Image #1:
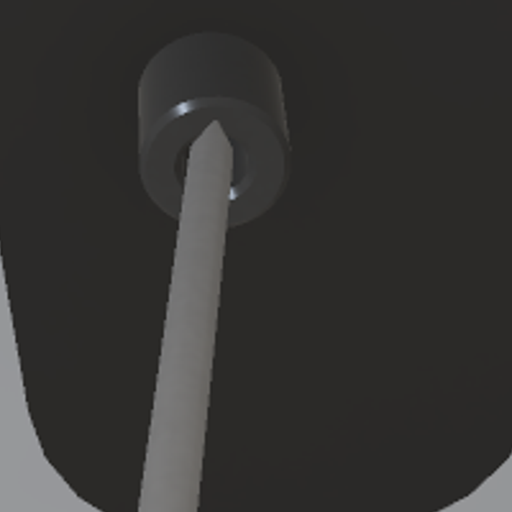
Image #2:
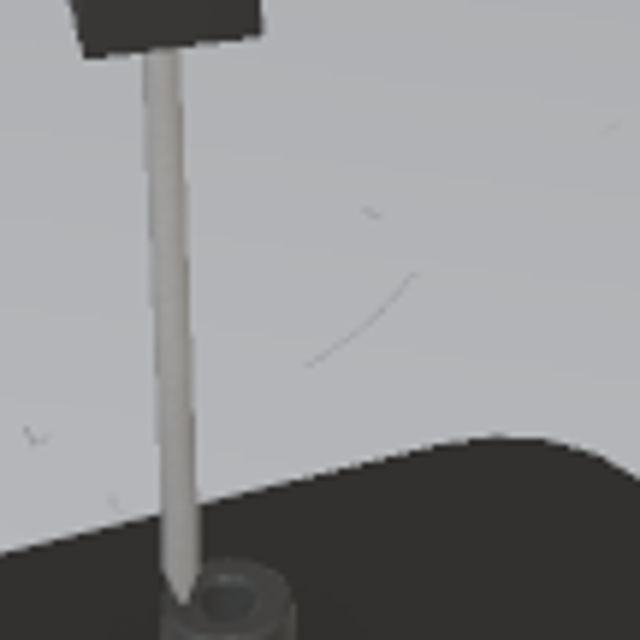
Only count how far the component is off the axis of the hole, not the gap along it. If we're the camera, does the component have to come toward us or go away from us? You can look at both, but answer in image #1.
away from us
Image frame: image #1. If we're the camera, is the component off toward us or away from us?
toward us
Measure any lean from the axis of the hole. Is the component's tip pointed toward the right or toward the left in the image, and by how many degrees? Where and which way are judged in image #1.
Toward the right, 5°
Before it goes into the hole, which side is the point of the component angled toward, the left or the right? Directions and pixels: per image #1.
It's angled toward the right.
